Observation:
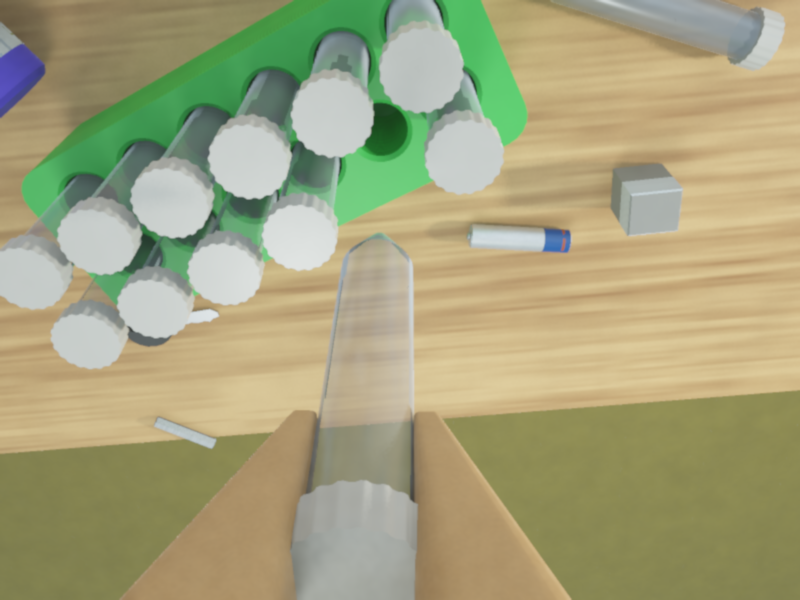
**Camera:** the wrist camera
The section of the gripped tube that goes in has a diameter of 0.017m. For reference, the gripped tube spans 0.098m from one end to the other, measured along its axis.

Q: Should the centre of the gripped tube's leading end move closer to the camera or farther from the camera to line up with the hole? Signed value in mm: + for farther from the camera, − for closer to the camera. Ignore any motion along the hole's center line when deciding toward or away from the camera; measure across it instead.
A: -1.2
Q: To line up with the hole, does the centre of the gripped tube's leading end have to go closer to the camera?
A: Yes
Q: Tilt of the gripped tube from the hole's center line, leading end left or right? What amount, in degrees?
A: Right, 2°
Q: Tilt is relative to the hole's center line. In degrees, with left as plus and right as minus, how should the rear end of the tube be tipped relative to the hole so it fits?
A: -2°
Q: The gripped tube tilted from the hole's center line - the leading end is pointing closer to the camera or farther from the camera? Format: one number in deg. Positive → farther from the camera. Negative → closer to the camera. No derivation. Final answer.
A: -1
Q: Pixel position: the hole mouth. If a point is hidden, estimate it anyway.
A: (380, 131)
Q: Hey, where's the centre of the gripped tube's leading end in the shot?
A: (379, 239)
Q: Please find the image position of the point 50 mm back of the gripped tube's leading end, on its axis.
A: (370, 363)
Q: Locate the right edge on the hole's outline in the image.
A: (408, 131)
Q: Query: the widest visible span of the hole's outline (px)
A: 56 px
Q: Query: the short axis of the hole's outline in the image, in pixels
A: 53 px
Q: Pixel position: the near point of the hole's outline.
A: (380, 104)
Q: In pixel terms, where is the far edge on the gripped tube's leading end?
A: (379, 247)
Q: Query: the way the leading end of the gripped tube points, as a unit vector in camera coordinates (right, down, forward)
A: [0.01, -0.55, 0.83]
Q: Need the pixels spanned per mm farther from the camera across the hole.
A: 2.8
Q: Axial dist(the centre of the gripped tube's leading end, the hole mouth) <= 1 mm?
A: No
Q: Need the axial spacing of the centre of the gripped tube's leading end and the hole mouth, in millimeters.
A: 75.4 mm
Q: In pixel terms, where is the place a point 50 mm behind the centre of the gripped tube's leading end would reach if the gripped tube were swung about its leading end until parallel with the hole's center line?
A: (378, 361)
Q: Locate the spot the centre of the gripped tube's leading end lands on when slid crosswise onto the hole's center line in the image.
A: (379, 235)
